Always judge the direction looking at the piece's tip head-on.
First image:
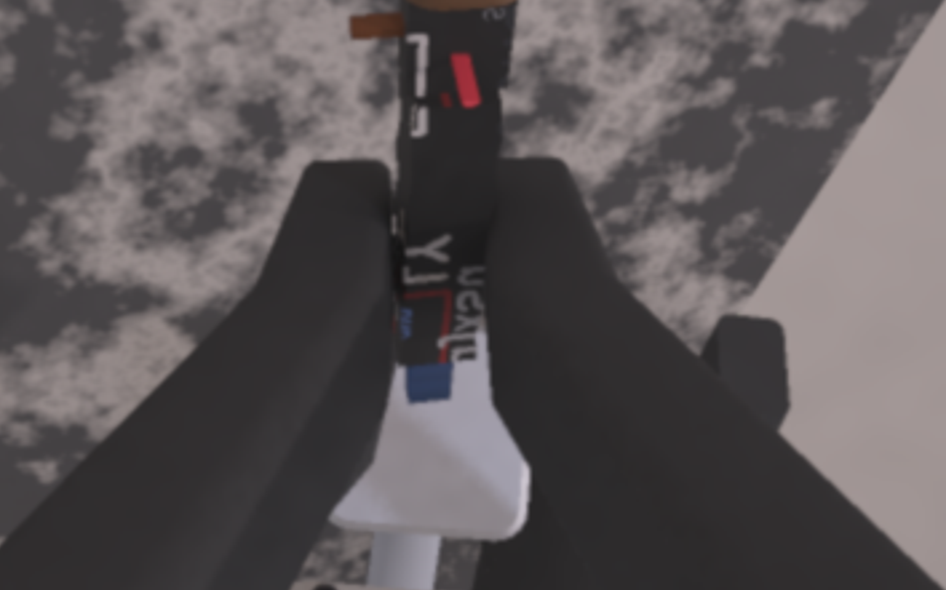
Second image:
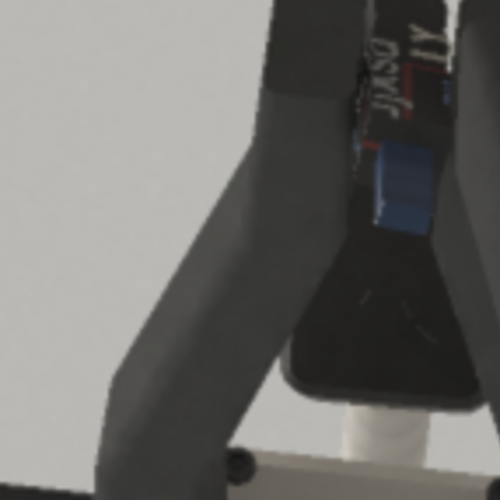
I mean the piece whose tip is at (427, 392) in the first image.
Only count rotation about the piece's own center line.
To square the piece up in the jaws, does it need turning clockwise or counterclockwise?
counterclockwise
